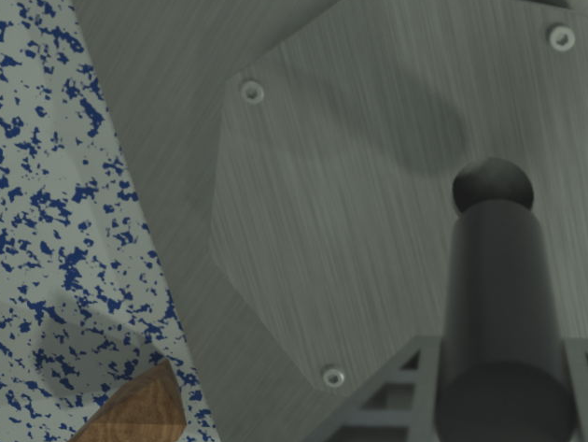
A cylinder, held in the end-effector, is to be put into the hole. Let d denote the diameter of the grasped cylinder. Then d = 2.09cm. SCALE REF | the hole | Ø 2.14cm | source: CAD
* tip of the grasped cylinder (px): (497, 243)
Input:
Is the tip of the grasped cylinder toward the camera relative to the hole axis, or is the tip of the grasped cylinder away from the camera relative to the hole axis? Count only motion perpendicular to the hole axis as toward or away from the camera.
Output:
toward
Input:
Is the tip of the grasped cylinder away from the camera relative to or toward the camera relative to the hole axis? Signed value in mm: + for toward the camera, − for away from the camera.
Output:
2
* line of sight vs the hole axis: 24 degrees
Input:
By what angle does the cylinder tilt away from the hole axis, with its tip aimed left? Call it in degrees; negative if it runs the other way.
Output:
5
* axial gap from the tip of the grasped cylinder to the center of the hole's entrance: 29 mm
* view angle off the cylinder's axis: 27 degrees
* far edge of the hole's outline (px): (486, 234)
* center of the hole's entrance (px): (492, 196)
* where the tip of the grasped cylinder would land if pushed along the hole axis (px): (504, 190)
